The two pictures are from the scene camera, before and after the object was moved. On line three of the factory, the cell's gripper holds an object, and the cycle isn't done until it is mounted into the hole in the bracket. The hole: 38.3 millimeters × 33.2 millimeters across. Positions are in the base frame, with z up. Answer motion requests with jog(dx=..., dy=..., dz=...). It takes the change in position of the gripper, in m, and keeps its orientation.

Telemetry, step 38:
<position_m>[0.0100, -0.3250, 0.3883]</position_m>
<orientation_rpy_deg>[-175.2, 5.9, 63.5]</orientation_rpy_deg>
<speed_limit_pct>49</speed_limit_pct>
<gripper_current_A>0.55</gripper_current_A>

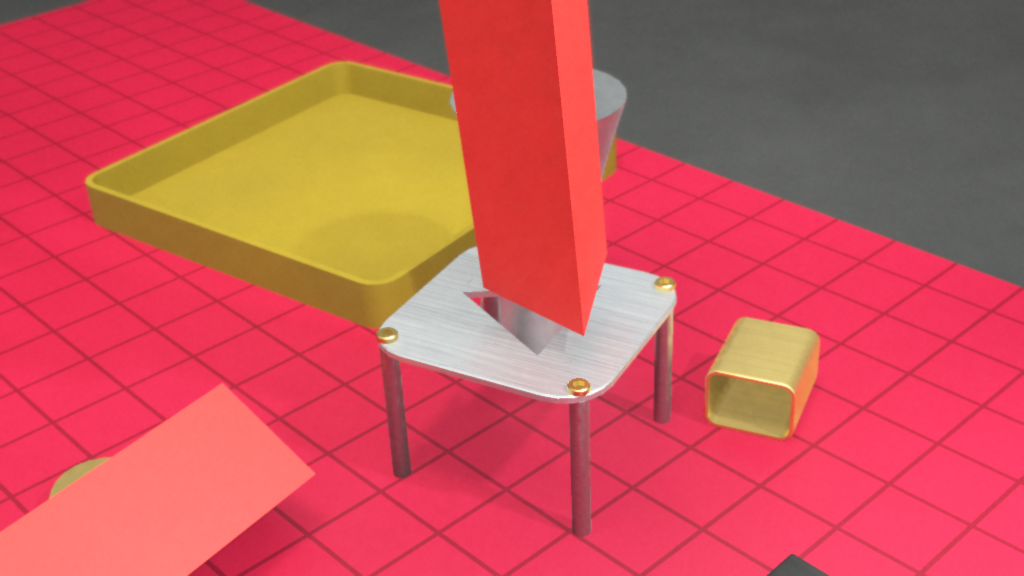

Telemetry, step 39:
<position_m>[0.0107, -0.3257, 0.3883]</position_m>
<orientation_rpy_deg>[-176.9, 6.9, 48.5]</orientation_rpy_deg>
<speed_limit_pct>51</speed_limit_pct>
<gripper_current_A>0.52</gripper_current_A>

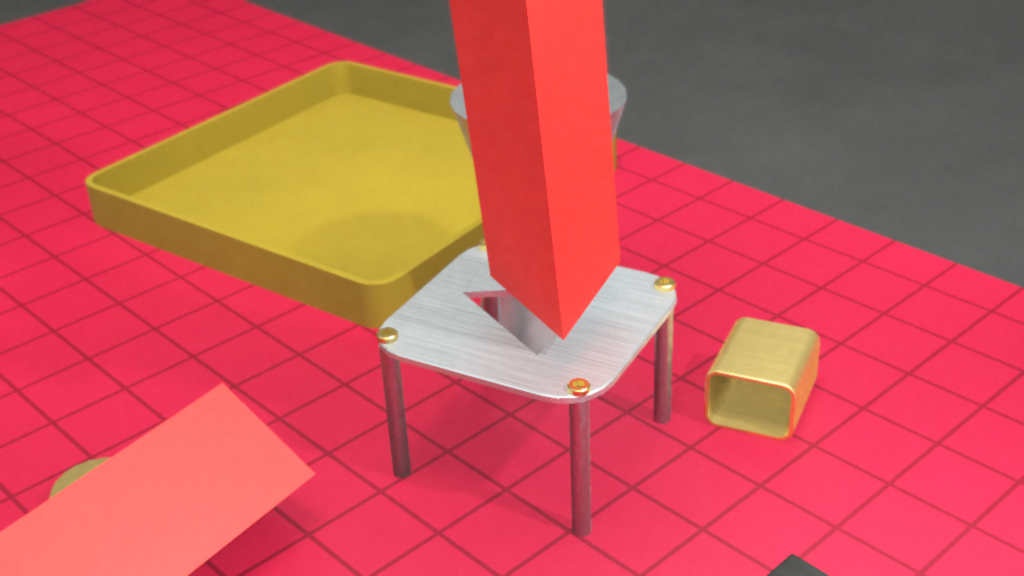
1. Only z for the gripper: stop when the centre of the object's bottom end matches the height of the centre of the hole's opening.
jog(dx=0.0000, dy=0.0000, dz=-0.0084)
